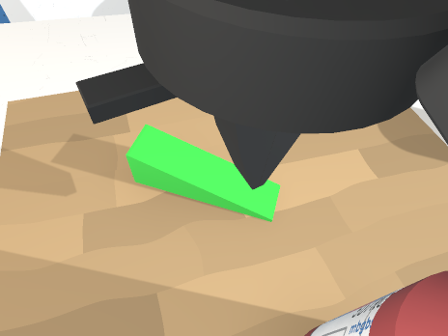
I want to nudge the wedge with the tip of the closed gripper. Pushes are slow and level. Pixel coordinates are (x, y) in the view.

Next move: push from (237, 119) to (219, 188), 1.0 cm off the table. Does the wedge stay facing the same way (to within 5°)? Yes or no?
No
